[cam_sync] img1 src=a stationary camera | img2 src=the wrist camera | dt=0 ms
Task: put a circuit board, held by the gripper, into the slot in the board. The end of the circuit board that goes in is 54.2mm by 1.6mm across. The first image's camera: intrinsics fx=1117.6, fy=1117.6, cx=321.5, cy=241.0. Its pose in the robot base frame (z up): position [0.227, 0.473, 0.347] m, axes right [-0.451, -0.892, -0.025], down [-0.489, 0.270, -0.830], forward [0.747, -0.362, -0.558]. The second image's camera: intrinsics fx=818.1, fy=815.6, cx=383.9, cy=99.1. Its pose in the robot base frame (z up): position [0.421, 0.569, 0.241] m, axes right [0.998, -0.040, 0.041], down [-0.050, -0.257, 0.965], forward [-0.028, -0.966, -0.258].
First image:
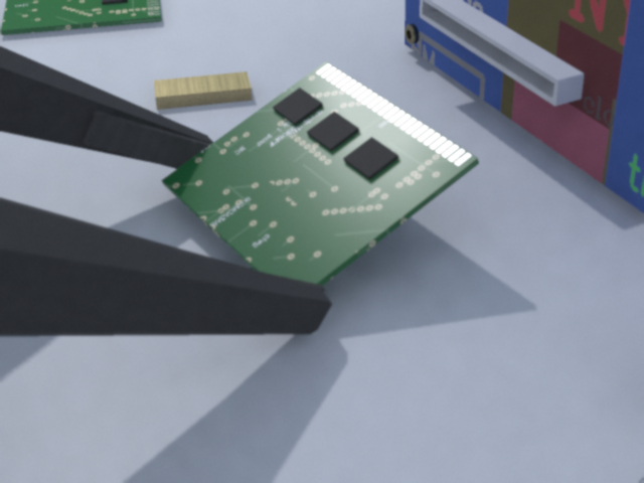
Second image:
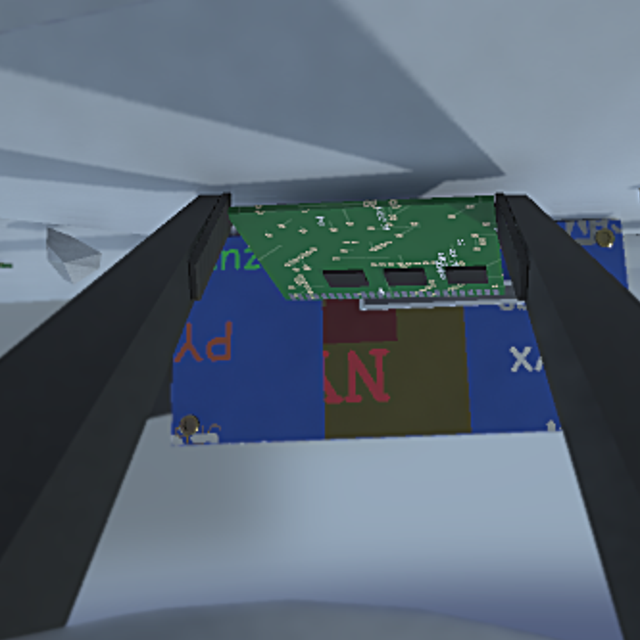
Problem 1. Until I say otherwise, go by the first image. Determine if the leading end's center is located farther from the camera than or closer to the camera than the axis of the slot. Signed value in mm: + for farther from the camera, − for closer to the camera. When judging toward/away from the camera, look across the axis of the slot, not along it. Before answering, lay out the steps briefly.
Leading end at (397, 108), slot at (482, 46)
Gap along the axis ≈ 34.6 mm
Pushed straight in, it lands at (528, 74)
Its miss has a component of 38.1 px closer to the camera
Scale that way ≈ 2.33 px/mm
Offset = 38.1 / 2.33 = 16.4 mm
=> -16.4

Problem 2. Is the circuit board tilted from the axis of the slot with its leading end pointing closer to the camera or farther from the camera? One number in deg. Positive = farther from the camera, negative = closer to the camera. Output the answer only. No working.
-5

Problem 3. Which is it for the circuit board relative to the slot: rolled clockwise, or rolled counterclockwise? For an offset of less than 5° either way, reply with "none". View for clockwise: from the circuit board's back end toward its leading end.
none

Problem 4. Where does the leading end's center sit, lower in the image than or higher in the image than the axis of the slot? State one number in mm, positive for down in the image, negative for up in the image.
9.0

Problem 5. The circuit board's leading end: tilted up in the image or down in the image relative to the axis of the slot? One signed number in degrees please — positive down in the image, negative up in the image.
-21

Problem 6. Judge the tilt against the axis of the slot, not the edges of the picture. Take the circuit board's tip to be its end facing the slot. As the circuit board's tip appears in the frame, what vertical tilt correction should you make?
Tip tilted down
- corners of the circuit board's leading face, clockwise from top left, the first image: (328, 62), (475, 156), (477, 161), (330, 67)
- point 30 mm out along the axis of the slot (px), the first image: (374, 72)
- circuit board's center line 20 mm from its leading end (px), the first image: (326, 161)
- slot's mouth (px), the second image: (462, 294)
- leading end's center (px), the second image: (393, 294)
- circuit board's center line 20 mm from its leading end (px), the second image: (379, 261)
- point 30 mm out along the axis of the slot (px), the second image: (468, 290)
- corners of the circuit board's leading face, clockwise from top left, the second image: (289, 294), (501, 288), (501, 295), (289, 300)
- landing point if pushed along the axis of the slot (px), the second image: (397, 297)
